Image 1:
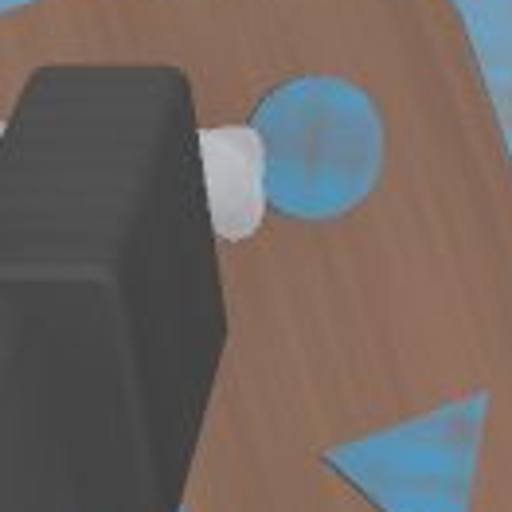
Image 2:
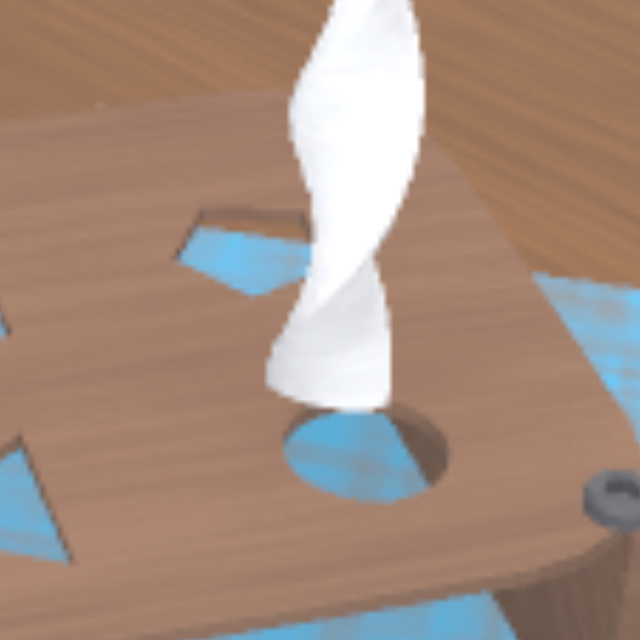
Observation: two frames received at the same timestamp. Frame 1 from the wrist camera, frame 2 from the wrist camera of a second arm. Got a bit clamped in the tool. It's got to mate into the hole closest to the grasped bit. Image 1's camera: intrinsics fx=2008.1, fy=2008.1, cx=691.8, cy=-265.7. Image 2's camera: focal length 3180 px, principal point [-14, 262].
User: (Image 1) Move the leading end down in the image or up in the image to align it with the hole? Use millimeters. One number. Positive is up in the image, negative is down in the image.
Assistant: 3.4
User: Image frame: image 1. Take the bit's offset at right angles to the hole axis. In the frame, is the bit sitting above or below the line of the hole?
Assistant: Below
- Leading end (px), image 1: [236, 182]
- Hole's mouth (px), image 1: [312, 146]
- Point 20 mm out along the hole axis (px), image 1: [272, 149]
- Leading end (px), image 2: [326, 390]
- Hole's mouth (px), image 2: [366, 447]
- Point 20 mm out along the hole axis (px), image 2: [387, 252]
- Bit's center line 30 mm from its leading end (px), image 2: [358, 95]
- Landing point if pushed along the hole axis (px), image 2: [326, 391]
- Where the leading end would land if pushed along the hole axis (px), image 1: [237, 182]
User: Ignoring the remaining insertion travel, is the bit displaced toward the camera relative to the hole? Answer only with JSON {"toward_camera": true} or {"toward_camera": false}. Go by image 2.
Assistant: {"toward_camera": false}
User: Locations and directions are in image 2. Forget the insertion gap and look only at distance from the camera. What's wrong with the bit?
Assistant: Too far from the camera.
